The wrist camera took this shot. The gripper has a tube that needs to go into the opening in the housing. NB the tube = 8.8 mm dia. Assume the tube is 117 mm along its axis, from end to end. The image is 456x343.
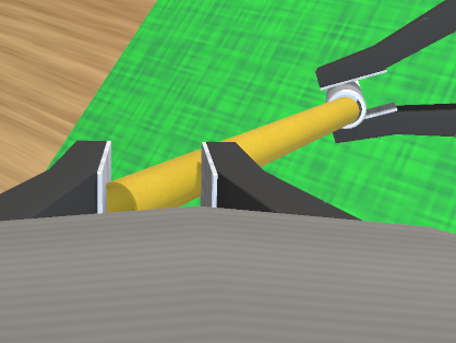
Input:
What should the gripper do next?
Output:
Swing the tube's rear end 20° right, pivoting on its tip. Then push it straight in.

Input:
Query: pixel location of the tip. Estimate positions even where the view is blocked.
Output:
(345, 110)

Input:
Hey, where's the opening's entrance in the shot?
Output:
(345, 109)

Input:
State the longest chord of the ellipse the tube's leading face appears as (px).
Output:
28 px

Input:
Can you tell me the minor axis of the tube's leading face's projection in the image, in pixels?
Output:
27 px

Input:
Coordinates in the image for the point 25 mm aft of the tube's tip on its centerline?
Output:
(316, 122)

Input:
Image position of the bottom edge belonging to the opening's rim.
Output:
(344, 124)

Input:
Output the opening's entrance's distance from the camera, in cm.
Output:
21.0 cm

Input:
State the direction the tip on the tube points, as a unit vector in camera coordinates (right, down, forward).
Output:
[0.55, -0.18, 0.81]

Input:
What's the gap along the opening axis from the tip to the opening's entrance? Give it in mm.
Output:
Can't tell exactly from nearly end-on: about 0 to 18 mm. A side view would help.

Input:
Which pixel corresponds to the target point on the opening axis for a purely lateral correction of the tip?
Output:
(346, 110)

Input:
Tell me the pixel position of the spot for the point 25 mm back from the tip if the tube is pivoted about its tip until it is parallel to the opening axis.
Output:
(347, 125)

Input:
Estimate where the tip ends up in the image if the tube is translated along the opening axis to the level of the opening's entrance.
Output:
(345, 109)
